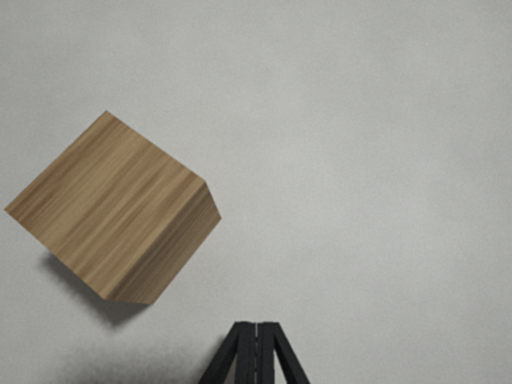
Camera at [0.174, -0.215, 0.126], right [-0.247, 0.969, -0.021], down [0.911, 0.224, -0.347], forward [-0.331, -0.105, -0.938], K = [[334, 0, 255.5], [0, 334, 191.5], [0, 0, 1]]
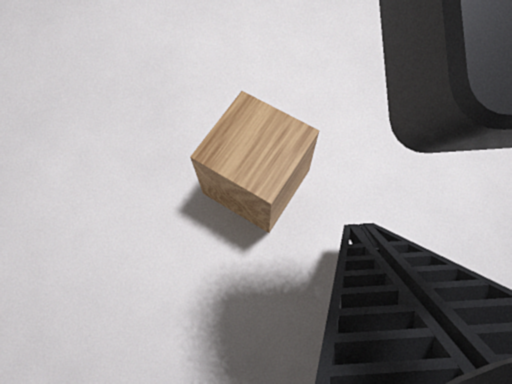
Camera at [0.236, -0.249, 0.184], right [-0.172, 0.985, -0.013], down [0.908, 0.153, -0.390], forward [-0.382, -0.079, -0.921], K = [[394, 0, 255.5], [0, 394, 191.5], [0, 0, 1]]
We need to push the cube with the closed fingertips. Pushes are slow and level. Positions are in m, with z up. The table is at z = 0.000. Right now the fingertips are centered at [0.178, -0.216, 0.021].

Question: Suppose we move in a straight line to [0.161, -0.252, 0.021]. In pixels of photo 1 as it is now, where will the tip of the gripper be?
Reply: [162, 242]

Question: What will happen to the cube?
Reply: It slides along with almost no turn.

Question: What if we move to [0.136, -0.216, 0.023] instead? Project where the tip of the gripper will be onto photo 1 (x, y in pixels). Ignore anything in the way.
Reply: [288, 193]

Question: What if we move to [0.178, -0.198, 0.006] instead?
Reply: [313, 341]

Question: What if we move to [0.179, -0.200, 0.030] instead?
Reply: [317, 351]

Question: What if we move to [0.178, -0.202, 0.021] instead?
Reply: [304, 340]

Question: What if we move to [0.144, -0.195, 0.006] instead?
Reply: [338, 243]
